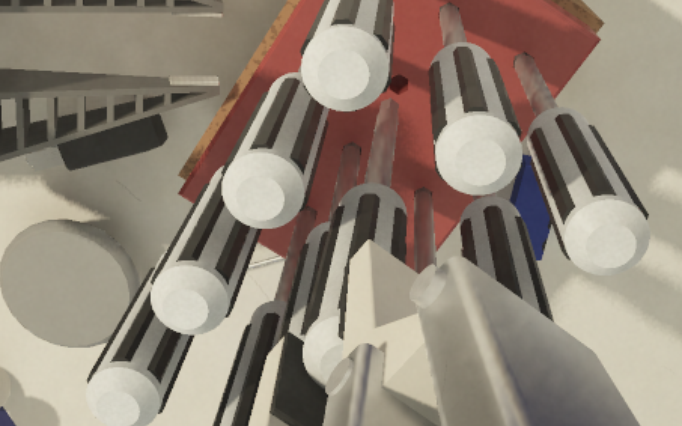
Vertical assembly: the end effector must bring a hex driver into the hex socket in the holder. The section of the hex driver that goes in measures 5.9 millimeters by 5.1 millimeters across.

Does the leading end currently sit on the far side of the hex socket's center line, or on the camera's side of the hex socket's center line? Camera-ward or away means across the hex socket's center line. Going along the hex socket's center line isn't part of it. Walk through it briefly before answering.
Leading end at (389, 107), hex socket at (398, 84)
Gap along the axis ≈ 17.4 mm
Pushed straight in, it lands at (390, 89)
Its miss has a component of 5.8 px away from the camera
Scale that way ≈ 3.2 px/mm
Offset = 5.8 / 3.2 = 1.8 mm
Answer: far side

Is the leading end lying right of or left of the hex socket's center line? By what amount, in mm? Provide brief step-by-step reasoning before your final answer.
Leading end at (389, 107), hex socket at (398, 84)
Gap along the axis ≈ 17.4 mm
Pushed straight in, it lands at (390, 89)
Its miss has a component of 8.0 px left
Scale that way ≈ 3.34 px/mm
Offset = 8.0 / 3.34 = 2.4 mm
Answer: 2.4 mm left

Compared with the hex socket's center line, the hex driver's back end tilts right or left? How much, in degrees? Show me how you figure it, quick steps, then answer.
Leading end at (389, 107)
50 mm back along its center line: (378, 173)
If it were straight, that would be at (384, 173)
The difference has a component of 6.0 px left
At about 4.38 px/mm, that's 6.0 / 4.38 = 1.4 mm
Its back end leans asin(1.4 / 50) = 2° that way, so its leading end points right
Answer: 2° left

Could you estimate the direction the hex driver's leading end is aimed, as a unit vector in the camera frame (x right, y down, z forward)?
[0.10, -0.33, 0.94]

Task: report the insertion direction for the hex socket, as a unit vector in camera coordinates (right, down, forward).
[0.07, -0.33, 0.94]

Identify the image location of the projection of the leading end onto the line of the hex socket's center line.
(398, 101)
